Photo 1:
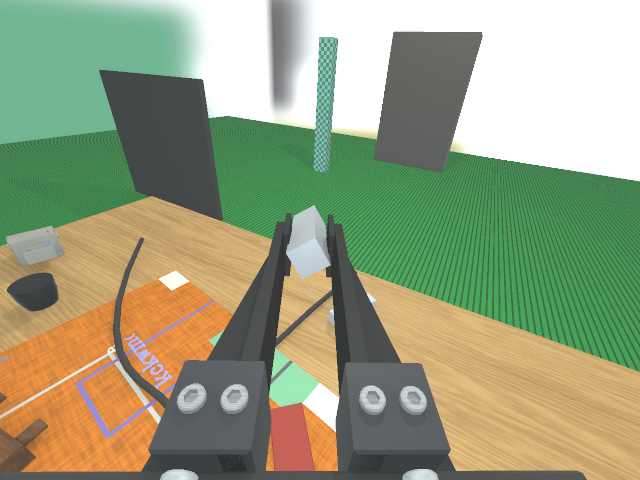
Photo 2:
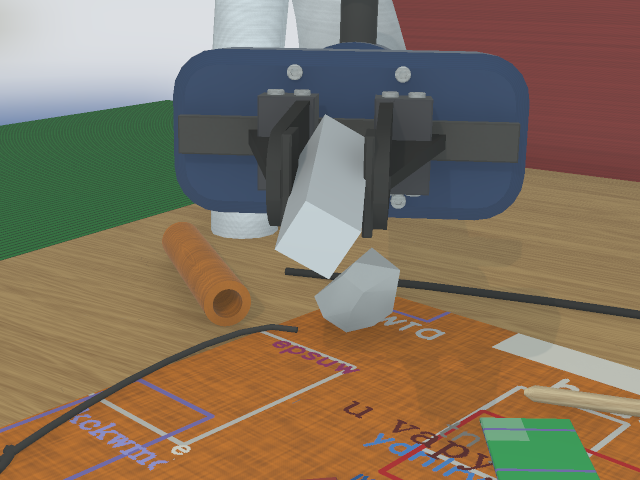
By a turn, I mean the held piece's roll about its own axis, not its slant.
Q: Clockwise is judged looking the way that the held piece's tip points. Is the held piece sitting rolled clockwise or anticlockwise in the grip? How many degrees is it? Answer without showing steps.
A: anticlockwise, 30.3°
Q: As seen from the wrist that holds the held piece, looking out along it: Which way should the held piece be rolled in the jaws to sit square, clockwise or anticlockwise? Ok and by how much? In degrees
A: clockwise, 30.3°
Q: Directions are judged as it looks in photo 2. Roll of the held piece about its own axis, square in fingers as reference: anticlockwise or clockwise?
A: clockwise
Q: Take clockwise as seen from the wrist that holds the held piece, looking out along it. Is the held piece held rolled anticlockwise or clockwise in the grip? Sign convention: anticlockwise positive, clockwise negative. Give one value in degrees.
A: 30.3
